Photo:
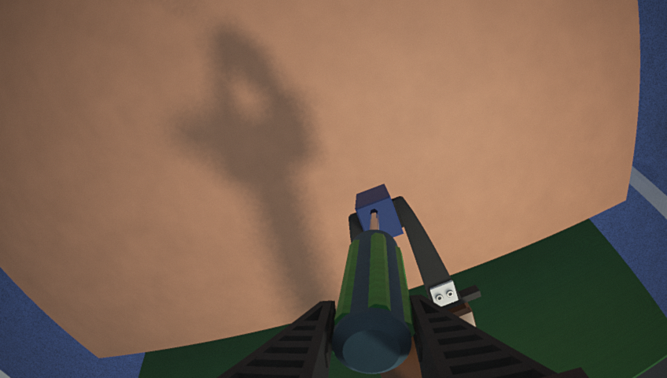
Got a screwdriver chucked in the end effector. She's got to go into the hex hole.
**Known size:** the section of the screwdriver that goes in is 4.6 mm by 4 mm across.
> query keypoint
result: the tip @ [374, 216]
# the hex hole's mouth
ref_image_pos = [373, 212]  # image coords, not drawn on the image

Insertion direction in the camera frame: [0.07, -0.16, 0.98]
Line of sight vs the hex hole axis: 12°
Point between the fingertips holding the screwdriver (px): [371, 305]

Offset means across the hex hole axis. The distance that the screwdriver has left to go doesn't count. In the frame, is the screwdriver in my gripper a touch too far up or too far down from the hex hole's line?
up

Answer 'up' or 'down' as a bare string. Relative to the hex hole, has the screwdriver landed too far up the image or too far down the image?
up

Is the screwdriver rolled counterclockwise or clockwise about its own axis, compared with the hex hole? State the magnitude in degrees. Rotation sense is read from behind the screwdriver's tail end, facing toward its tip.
Can't tell exactly from this view: somewhere between 15° clockwise and 16° counterclockwise. A closer look or another angle would help.
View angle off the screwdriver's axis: 17°

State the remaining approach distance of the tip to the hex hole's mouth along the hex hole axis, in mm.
Can't tell exactly from nearly end-on: probably 7 to 29 mm. A look from the side would settle it.
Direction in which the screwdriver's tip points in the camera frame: [0.10, -0.23, 0.97]

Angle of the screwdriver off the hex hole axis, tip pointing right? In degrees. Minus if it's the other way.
2

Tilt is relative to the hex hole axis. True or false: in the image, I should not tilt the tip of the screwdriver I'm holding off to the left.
False
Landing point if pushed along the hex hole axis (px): [373, 209]

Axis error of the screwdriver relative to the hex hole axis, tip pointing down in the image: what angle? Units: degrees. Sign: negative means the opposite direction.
-4
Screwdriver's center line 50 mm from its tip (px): [374, 251]
